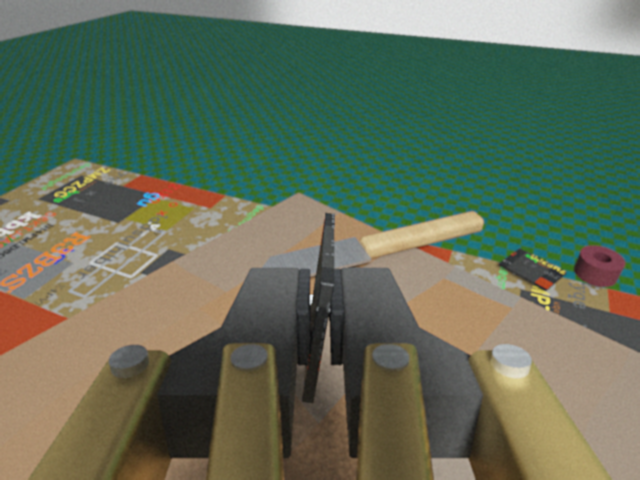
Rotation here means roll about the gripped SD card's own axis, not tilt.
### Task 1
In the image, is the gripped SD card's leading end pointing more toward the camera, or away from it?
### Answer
away

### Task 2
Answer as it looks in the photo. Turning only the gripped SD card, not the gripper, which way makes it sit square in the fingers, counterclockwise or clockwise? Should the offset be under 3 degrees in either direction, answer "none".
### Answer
counterclockwise

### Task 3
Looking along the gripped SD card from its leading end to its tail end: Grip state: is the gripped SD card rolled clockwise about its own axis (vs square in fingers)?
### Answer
no

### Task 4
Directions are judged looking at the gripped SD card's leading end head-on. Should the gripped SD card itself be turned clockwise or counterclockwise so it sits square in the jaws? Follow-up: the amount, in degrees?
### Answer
clockwise, 8 degrees
